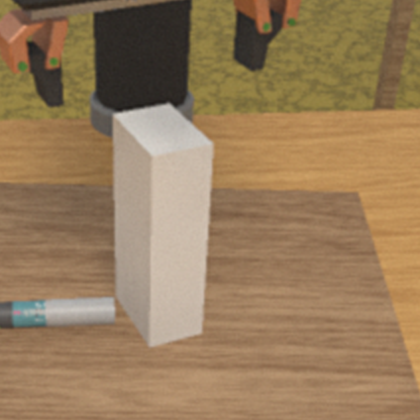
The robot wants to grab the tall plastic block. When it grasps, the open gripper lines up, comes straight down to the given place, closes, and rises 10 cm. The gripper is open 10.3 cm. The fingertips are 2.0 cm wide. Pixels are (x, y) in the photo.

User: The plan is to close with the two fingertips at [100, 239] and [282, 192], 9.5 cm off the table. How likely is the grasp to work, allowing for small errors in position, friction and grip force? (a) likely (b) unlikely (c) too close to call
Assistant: b
